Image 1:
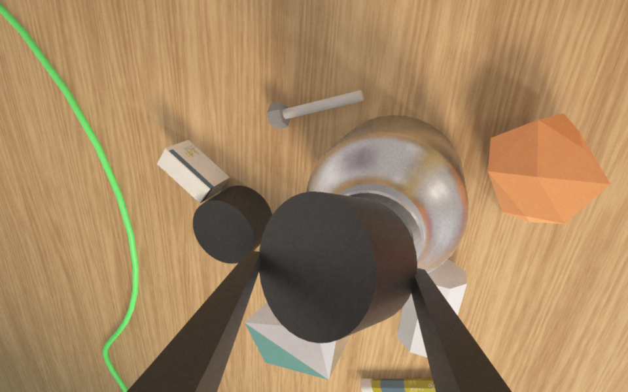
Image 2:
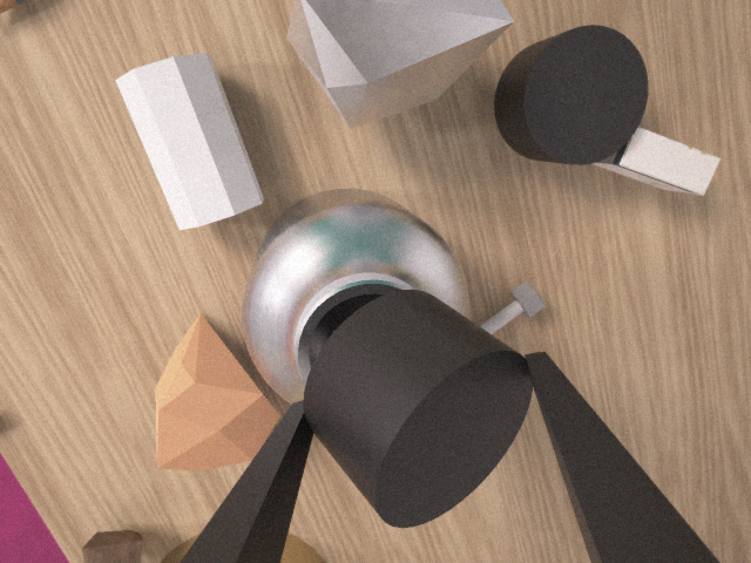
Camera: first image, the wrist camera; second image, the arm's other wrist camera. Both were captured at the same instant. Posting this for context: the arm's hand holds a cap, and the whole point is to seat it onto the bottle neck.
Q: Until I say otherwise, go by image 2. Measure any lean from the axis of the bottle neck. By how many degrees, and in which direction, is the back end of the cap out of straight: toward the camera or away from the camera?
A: 22.0°, away from the camera
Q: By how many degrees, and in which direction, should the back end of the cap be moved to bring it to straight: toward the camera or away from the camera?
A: 22.0°, toward the camera
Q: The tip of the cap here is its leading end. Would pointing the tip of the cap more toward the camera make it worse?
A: Yes
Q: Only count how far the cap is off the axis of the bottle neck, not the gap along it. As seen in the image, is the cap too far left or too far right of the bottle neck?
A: Too far right
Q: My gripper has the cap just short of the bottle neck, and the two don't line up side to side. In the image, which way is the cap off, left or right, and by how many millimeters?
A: Right, 2 mm
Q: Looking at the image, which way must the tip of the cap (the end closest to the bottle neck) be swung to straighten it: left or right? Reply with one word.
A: right
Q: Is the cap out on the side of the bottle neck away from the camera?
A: No
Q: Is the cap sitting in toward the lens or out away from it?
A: in
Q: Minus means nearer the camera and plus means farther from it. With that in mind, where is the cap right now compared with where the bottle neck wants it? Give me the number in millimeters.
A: -1 mm
